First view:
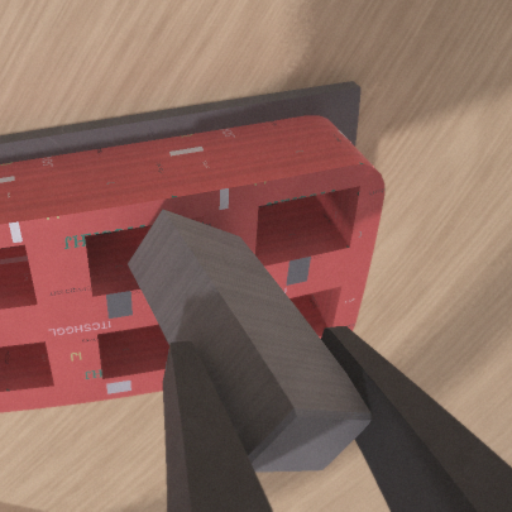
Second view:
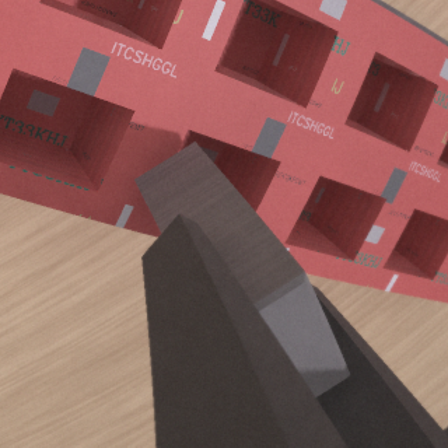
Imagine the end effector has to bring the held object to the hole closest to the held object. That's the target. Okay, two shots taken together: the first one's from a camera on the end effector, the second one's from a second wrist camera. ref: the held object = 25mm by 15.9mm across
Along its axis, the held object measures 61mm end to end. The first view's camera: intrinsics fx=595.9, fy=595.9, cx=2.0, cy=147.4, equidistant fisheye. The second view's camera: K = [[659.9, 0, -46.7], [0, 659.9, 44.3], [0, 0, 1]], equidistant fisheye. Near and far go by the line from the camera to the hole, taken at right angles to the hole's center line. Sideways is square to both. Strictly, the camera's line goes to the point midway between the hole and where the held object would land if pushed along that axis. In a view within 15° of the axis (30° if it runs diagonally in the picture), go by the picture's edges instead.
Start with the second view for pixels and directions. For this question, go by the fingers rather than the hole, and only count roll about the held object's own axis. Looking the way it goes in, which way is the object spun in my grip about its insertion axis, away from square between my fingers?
Clockwise

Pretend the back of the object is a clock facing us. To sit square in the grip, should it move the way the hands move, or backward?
It should move backward, 25°.

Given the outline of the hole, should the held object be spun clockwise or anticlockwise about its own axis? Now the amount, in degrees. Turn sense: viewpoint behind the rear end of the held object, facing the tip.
36° anticlockwise

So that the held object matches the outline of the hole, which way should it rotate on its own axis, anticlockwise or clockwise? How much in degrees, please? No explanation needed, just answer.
36° anticlockwise

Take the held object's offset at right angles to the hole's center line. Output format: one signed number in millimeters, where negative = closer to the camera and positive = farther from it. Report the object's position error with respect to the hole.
-6.2

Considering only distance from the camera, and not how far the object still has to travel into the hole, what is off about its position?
It is too close to the camera

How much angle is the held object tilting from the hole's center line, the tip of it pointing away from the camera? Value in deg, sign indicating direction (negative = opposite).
8

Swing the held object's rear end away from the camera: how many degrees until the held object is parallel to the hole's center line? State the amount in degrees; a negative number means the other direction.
8
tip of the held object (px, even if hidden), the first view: [184, 248]
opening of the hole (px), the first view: [146, 258]
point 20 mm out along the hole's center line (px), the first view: [162, 313]
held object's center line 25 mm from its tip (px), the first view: [228, 315]
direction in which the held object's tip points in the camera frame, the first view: [-0.14, -0.44, 0.89]
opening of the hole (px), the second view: [218, 184]
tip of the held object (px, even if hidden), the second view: [188, 201]
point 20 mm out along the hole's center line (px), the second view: [258, 222]
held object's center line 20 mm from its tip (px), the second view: [213, 240]
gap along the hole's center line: 4.3 mm
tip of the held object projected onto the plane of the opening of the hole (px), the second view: [180, 193]
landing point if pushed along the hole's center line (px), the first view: [180, 237]

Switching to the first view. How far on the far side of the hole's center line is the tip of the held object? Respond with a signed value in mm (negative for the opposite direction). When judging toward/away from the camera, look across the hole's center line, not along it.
-2.8

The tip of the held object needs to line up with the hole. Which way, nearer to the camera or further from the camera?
further
